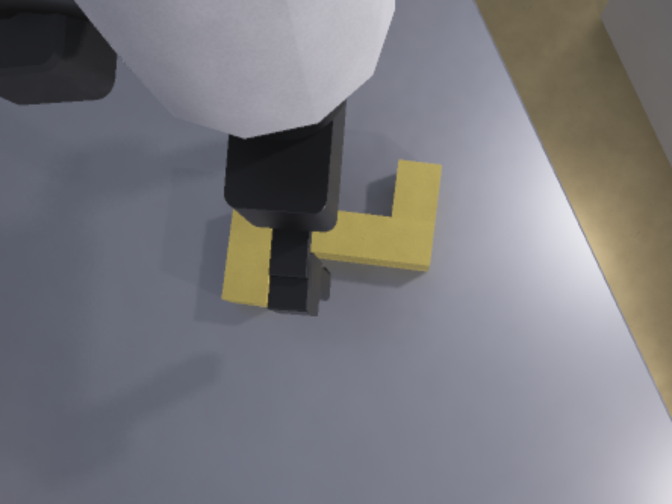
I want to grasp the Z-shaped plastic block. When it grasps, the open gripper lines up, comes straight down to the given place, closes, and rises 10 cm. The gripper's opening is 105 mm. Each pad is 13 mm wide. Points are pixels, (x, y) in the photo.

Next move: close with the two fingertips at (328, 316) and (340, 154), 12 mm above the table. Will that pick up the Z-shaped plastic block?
Yes
